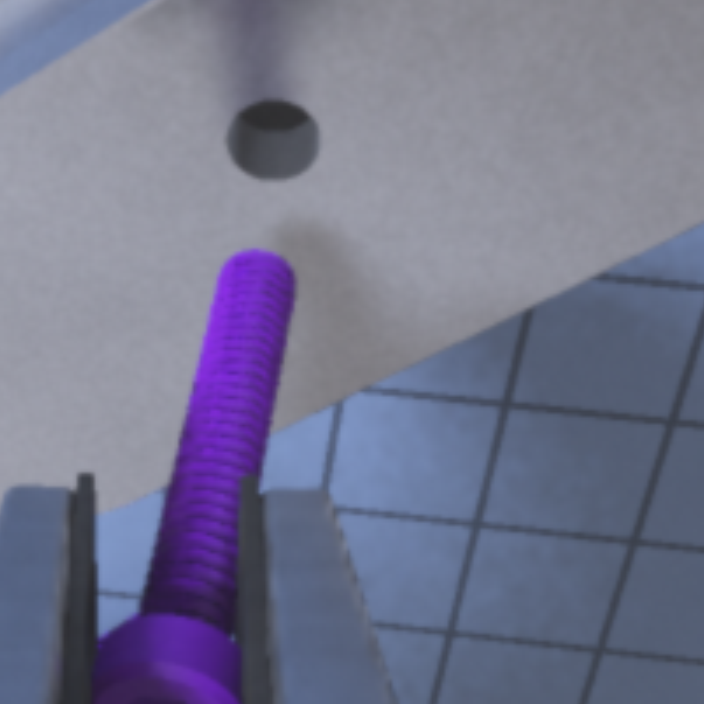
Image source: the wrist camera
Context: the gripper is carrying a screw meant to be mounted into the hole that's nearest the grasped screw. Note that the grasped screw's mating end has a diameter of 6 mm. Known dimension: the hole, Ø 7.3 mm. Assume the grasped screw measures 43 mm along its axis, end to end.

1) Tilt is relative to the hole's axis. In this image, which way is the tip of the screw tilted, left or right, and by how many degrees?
Right, 5 degrees
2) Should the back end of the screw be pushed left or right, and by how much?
Right, 5°
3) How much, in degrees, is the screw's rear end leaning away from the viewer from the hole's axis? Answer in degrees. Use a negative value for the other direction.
1
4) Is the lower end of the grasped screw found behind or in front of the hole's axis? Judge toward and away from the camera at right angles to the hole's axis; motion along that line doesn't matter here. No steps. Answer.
Behind
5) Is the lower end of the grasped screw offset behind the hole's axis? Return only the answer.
Yes
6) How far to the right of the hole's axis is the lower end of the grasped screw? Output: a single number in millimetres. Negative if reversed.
-0.7
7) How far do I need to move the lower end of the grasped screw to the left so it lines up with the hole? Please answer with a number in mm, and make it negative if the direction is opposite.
-0.7
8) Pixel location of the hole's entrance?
(273, 141)
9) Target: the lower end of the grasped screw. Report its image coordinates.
(258, 279)
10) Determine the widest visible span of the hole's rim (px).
95
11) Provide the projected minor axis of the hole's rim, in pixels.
81
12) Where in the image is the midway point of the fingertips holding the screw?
(166, 560)
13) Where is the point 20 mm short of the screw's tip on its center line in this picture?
(221, 454)
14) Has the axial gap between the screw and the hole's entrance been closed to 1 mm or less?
No
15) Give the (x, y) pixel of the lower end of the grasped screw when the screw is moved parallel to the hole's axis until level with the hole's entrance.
(262, 205)
